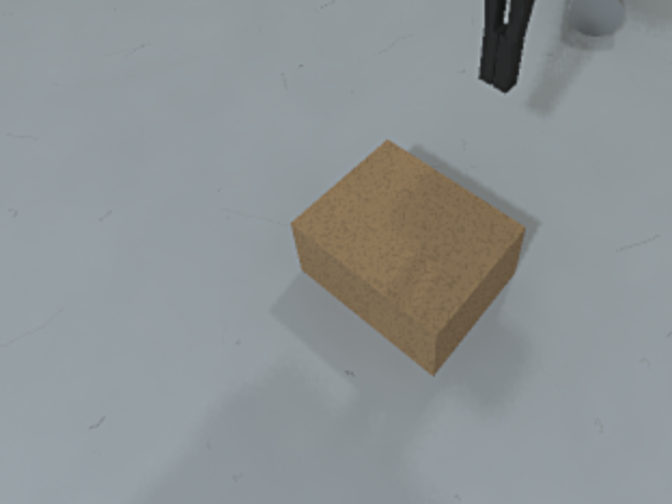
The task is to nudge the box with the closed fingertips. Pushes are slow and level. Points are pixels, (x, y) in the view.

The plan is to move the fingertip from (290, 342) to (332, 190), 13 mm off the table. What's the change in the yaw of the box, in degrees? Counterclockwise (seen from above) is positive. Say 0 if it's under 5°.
-35

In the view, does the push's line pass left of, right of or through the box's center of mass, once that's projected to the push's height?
Left of it

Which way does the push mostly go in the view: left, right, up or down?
up
